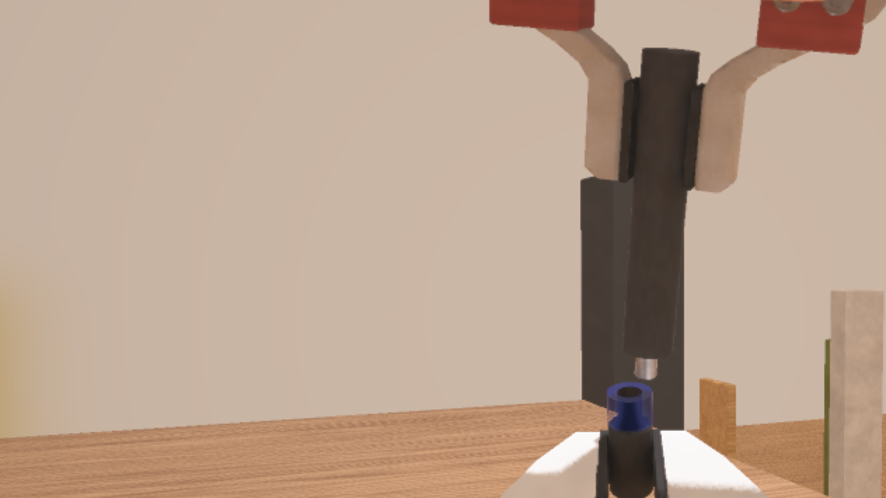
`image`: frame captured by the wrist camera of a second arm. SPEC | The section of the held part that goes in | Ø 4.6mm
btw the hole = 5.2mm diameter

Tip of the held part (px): (645, 375)
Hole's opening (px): (629, 392)
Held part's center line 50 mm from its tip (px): (664, 131)
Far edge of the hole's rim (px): (629, 386)
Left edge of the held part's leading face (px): (634, 374)
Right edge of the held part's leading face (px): (656, 375)
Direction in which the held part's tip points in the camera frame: [-0.06, 0.93, 0.36]
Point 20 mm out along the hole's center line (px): (627, 301)
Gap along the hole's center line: 4 mm
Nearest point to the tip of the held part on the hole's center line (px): (629, 376)
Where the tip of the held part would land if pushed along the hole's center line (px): (645, 390)

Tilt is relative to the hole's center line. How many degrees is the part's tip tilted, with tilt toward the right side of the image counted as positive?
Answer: -5°

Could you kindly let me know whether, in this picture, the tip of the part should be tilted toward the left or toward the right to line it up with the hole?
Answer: The tip should be tilted toward the right.

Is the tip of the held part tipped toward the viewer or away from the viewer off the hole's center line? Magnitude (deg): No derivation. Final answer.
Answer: 0°
